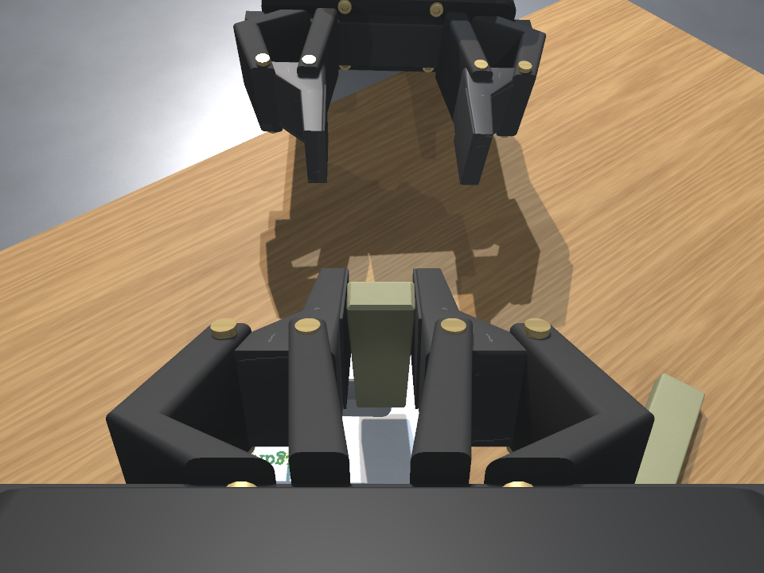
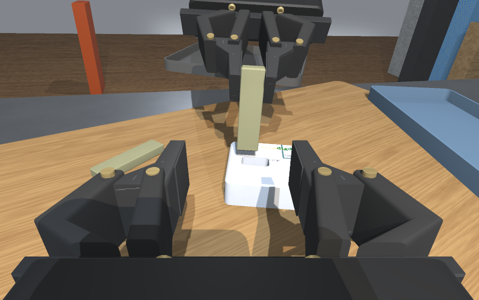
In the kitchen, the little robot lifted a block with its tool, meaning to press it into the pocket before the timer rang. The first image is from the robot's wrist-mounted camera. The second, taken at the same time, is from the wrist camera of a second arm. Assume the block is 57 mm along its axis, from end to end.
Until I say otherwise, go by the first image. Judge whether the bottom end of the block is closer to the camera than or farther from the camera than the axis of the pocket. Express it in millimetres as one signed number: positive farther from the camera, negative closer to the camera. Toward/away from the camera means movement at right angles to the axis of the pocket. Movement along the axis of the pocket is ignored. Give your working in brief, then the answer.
The first image: bottom at [381, 396], pocket at [361, 397]
The second image: bottom at [247, 148], pocket at [255, 160]
Let g be the gap along the axis, d the offset away from the first image's camera, and s the offset to the right in the first image
s ≈ 6.2 mm
In the first image it looks -0.3 mm out along the axis: 0.38 g + 0.92 d - 0.04 s = -0.3
In the second image it looks 7.8 mm out along the axis: 0.85 g - 0.53 d - 0.06 s = 7.8
Solving: g = 7.6 mm, d = -3.2 mm
=> -3.2
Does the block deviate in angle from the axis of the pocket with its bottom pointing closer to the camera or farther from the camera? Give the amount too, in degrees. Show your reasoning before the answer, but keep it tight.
If it were straight, the block would be seen about 22° from end-on
It's seen about 22° from end-on
Its rear end leans 22 - 22 = 0°
=> 0°
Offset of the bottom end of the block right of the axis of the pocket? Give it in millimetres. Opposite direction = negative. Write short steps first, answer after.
Bottom at [381, 396], pocket at [361, 397]
Gap along the axis ≈ 7.7 mm
Pushed straight in, it lands at [381, 406]
Its miss has a component of 19.6 px right
Scale that way ≈ 3.16 px/mm
Offset = 19.6 / 3.16 = 6.2 mm
=> 6.2
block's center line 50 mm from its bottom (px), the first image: [380, 311]
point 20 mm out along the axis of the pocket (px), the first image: [358, 370]
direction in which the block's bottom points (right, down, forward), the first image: [0.00, 0.56, 0.83]
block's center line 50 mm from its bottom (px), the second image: [252, 78]
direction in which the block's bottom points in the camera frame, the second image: [-0.05, 0.86, 0.51]
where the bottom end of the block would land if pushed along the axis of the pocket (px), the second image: [246, 158]
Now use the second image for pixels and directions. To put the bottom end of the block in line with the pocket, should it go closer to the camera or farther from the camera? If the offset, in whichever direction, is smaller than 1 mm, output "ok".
closer
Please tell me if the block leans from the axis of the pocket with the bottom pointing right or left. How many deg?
0°
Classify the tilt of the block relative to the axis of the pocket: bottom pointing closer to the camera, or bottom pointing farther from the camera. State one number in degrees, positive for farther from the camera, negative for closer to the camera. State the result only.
0
